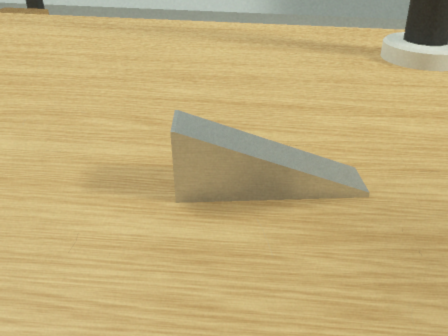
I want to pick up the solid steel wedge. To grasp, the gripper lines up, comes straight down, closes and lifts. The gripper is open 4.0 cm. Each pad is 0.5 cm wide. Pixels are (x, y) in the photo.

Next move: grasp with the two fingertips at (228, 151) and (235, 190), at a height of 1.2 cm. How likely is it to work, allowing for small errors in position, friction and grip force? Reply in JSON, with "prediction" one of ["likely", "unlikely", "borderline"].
{"prediction": "likely"}
